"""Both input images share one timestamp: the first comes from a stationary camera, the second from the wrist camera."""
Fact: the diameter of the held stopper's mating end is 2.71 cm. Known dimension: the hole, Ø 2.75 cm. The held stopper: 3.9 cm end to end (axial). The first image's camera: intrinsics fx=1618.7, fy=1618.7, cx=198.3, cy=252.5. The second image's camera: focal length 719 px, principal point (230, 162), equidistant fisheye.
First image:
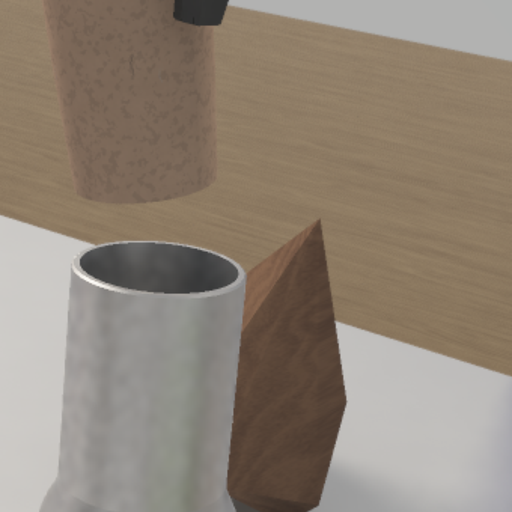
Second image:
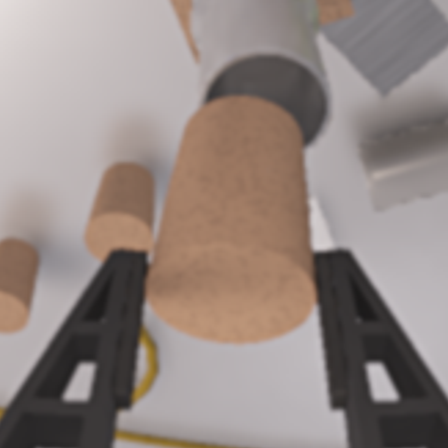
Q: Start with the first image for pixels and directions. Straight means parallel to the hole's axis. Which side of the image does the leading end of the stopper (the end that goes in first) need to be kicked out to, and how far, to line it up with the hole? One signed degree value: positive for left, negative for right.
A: 10°
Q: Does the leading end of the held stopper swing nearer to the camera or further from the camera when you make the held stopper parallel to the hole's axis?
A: Nearer
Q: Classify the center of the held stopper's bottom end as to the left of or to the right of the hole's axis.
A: Left
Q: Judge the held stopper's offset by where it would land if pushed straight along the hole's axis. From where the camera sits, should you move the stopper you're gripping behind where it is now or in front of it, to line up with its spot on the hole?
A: In front
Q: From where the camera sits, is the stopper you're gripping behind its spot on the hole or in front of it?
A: Behind
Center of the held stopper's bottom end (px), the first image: (145, 180)
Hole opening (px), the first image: (159, 266)
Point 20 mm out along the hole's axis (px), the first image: (168, 154)
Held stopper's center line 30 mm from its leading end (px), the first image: (128, 8)
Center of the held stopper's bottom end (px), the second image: (242, 144)
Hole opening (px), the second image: (265, 110)
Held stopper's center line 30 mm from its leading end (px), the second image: (233, 257)
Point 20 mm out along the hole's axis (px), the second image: (271, 161)
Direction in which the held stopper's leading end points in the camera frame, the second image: [0.06, -0.68, 0.73]
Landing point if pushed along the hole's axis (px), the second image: (240, 109)
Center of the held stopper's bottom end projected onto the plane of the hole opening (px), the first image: (139, 257)
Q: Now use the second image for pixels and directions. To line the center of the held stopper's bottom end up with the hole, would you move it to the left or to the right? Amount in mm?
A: Right, 5.5 mm
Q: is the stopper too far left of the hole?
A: yes
